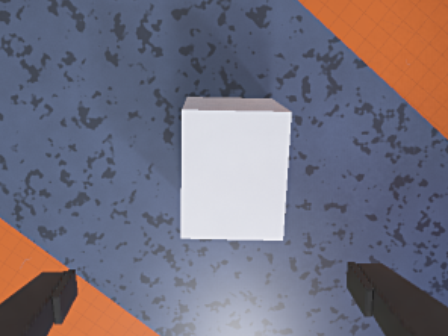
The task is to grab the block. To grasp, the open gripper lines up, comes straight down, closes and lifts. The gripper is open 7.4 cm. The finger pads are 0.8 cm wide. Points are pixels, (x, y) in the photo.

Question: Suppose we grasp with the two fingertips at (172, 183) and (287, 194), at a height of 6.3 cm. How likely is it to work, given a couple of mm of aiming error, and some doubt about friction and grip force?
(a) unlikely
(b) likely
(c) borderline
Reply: b
